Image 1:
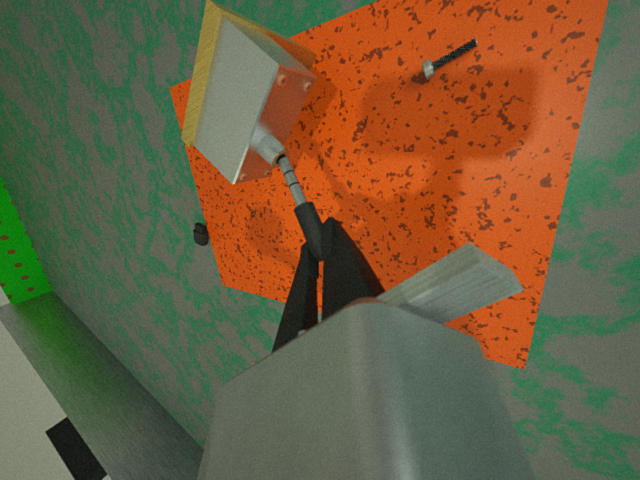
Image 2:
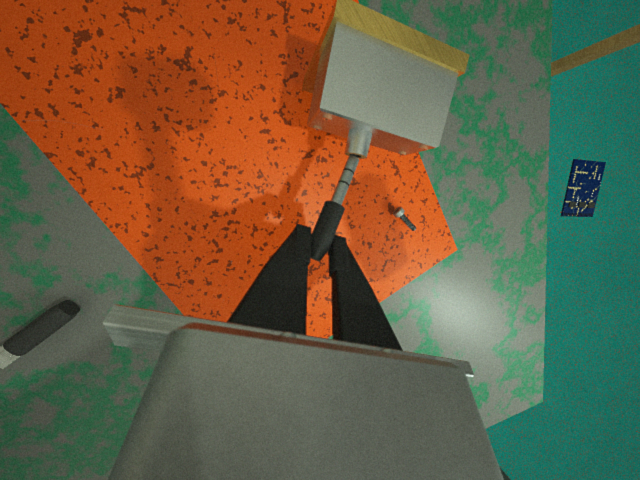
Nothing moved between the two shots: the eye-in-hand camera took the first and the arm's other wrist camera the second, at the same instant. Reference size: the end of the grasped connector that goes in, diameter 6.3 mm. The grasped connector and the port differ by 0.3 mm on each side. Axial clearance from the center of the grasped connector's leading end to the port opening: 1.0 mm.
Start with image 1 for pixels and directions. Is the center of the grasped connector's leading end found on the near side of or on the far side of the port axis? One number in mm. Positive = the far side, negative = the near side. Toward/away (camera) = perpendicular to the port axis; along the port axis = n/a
1
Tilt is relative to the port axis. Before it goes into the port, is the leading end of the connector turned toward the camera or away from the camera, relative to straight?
away
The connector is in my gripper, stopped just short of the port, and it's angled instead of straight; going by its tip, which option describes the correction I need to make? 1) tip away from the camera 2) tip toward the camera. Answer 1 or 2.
2
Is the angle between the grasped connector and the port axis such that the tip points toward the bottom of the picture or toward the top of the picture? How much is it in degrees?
21° up
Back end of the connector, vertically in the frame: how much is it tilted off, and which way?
21°, down
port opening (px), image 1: [280, 158]
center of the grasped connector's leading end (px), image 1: [283, 159]
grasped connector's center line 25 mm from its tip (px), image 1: [300, 198]
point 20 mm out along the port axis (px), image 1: [305, 182]
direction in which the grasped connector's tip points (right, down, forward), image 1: [-0.39, -0.90, 0.21]
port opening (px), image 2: [355, 155]
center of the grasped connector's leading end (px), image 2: [354, 157]
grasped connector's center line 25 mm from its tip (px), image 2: [338, 197]
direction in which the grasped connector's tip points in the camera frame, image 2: [0.37, -0.91, 0.19]
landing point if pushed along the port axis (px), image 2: [354, 155]
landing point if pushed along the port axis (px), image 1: [281, 158]
